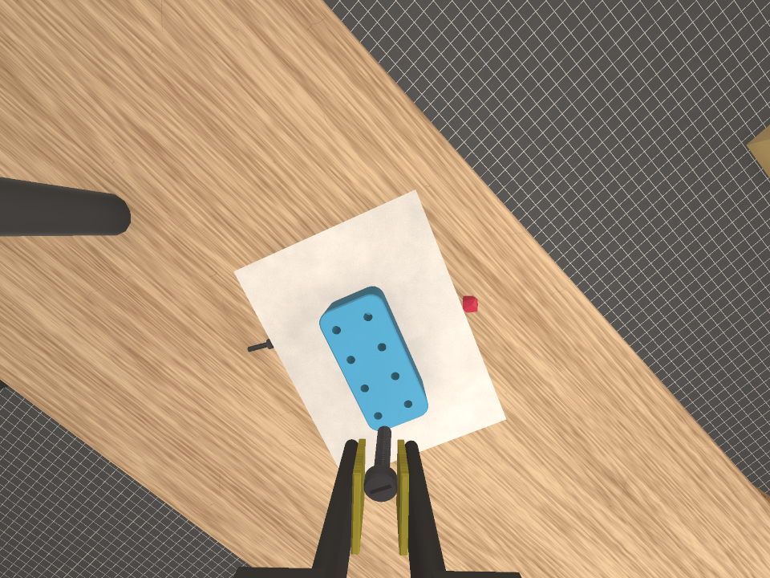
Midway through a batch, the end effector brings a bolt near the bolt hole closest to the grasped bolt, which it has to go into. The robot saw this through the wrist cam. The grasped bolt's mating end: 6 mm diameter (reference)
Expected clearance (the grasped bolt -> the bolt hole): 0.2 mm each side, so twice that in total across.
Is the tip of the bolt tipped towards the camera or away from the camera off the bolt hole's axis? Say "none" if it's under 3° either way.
none
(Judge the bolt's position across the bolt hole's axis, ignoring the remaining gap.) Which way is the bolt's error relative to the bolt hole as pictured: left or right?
Right
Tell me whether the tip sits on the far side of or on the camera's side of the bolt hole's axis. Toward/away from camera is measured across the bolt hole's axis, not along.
Far side
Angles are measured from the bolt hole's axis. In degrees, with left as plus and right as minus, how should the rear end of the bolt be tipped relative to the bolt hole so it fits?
-3°
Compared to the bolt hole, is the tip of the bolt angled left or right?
Right.
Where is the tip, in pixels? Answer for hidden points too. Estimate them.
(384, 431)
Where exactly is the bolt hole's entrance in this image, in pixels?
(381, 347)
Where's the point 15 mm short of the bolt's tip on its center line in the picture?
(382, 459)
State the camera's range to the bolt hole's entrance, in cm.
21.3 cm
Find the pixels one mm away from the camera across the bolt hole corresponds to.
1.3
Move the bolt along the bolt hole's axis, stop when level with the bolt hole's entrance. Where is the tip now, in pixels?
(385, 349)
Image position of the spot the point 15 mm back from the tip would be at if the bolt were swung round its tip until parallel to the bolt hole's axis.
(384, 458)
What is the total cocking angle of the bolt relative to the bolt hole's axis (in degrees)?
3
